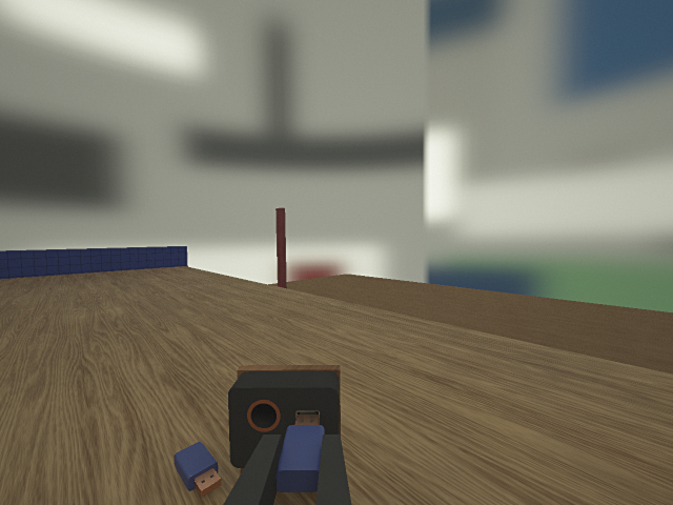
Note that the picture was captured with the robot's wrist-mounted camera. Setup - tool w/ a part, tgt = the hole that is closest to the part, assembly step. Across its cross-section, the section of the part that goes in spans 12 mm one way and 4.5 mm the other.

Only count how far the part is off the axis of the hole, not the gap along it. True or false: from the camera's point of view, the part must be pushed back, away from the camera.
True
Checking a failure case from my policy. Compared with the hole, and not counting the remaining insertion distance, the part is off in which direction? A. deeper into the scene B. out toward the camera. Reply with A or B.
B
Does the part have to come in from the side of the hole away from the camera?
No
